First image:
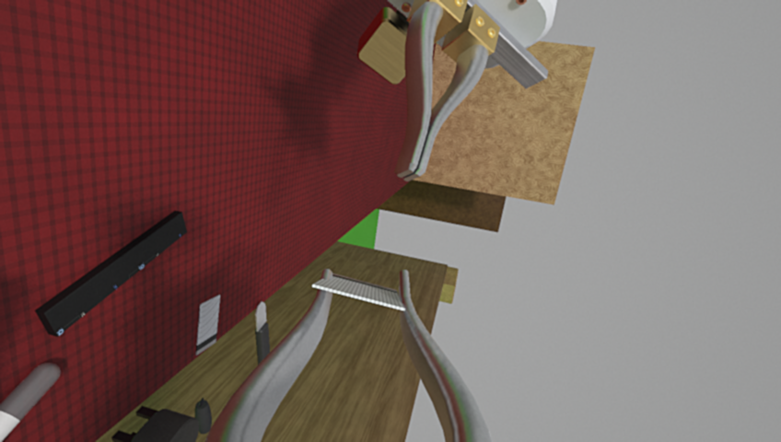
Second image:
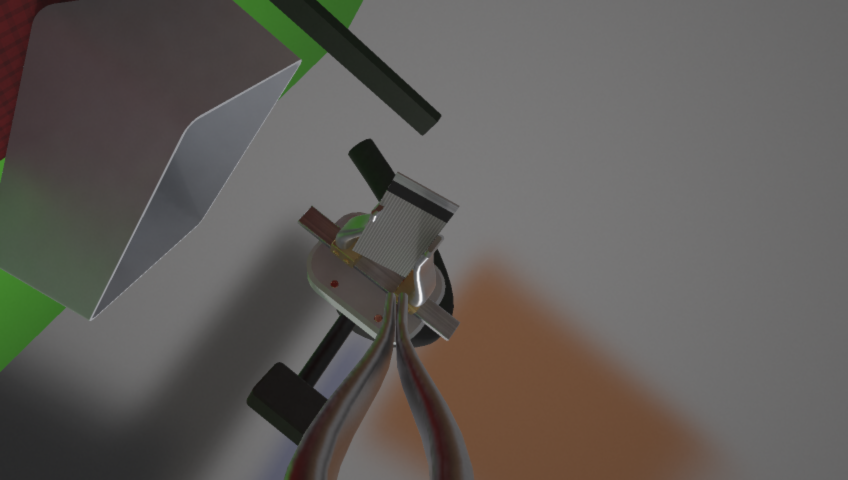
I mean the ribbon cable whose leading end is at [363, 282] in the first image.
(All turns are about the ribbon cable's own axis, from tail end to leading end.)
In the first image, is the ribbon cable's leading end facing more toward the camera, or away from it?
Away

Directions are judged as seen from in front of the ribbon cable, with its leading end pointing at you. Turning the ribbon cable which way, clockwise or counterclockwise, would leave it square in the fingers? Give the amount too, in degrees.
Clockwise, 14°

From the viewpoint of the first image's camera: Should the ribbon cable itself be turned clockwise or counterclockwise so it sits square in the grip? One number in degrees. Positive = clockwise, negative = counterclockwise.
-14

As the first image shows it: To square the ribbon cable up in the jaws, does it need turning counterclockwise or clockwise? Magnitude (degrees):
Counterclockwise, 14°
